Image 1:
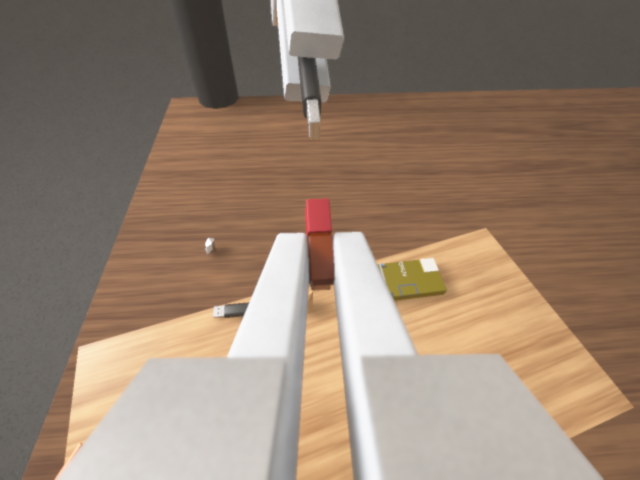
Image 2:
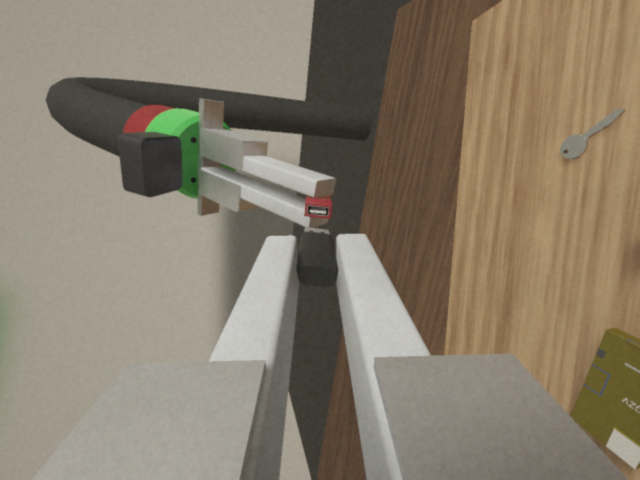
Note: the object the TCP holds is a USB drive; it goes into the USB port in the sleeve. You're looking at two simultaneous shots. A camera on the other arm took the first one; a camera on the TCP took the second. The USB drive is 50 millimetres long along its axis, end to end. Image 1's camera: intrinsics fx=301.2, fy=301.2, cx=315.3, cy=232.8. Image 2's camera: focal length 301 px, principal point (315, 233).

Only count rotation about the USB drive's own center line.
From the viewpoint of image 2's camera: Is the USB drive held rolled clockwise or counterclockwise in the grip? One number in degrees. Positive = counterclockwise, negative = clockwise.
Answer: -9
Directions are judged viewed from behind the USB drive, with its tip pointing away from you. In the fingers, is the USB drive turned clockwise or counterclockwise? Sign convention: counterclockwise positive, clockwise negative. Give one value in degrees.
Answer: -9
